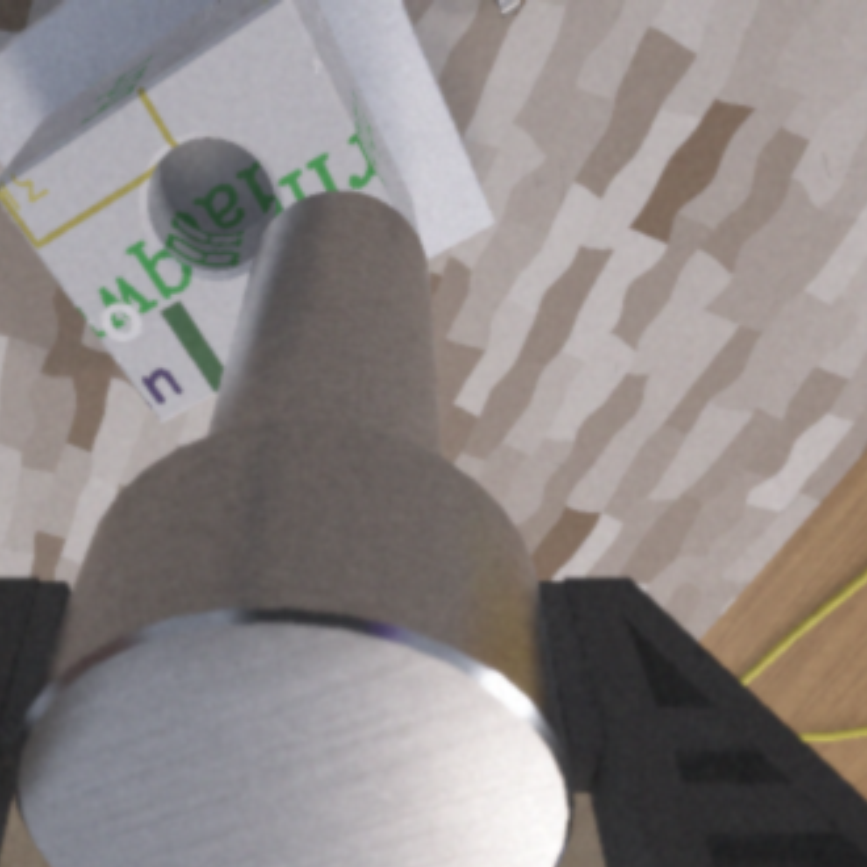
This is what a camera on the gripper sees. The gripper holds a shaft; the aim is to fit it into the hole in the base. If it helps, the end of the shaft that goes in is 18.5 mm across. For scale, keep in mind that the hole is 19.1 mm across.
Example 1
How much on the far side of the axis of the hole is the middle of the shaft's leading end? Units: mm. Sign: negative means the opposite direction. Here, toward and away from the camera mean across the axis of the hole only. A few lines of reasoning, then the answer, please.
Tip at (340, 275), hole at (211, 209)
Gap along the axis ≈ 47.3 mm
Pushed straight in, it lands at (335, 145)
Its miss has a component of 82.8 px nearer to the camera
Scale that way ≈ 7.32 px/mm
Offset = 82.8 / 7.32 = 11.3 mm
Answer: -11.3

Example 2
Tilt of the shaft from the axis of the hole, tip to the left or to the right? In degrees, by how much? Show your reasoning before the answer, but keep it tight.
Tip at (340, 275)
50 mm back along its center line: (313, 563)
If it were straight, that would be at (350, 558)
The difference has a component of 35.3 px to the left
At about 14.55 px/mm, that's 35.3 / 14.55 = 2.4 mm
Its rear end leans asin(2.4 / 50) = 3° that way, so its tip points to the right
Answer: right, 3 degrees

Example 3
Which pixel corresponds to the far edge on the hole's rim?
(205, 273)

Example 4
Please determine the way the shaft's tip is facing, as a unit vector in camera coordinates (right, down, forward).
[0.07, -0.67, 0.74]

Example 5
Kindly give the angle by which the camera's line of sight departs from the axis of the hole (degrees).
19 degrees

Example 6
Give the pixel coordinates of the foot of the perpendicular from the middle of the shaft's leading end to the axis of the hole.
(176, 353)

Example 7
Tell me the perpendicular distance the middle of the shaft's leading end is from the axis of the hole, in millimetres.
20.1 mm
